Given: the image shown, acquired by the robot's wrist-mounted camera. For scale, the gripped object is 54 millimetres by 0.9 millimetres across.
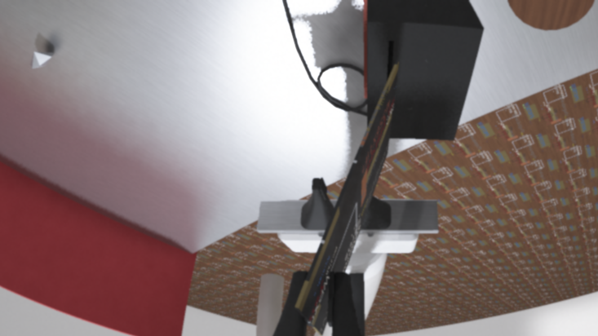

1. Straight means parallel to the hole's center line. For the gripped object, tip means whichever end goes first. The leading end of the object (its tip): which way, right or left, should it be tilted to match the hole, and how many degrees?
Left, 17.3°
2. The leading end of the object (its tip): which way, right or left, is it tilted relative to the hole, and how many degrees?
Right, 17.3°
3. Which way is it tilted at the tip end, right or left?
right
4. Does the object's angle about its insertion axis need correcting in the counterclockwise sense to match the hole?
Yes.
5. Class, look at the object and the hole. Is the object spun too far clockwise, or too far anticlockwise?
clockwise
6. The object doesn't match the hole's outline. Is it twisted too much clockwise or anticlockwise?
clockwise
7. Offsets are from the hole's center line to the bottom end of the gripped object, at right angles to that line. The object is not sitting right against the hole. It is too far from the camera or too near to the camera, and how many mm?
Too near to the camera, by 9.6 mm.
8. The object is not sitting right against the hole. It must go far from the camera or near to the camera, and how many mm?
Far from the camera, by 9.6 mm.
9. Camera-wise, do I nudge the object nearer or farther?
farther
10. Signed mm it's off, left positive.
-0.7 mm
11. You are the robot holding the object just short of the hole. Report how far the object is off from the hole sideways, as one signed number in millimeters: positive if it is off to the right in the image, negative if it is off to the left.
+0.7 mm
